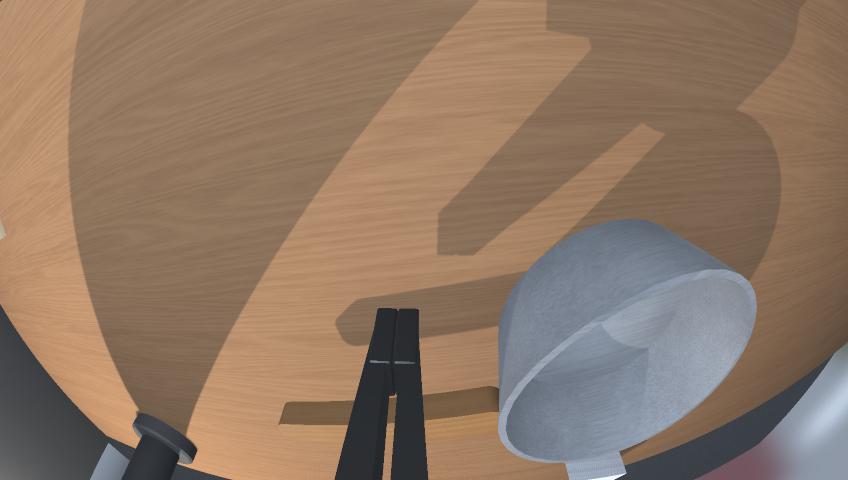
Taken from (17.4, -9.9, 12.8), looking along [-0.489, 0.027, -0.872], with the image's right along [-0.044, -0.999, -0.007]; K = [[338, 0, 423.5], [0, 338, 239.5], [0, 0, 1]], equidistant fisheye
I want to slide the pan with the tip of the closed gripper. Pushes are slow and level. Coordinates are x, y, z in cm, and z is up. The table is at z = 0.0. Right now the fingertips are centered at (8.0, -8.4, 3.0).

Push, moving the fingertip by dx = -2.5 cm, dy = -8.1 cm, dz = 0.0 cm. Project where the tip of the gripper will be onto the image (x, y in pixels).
(577, 353)

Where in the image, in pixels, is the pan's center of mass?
(603, 344)

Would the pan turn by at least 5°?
No.

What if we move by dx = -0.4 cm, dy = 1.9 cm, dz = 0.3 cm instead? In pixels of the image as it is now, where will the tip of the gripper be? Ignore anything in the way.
(352, 339)

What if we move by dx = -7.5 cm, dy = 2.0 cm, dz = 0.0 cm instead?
(376, 419)

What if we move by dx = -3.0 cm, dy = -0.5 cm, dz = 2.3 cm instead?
(415, 414)

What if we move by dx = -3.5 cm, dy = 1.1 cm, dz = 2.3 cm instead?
(377, 419)

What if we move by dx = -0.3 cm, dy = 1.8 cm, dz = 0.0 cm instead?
(357, 331)

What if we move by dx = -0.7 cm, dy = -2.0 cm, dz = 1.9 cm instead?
(451, 372)
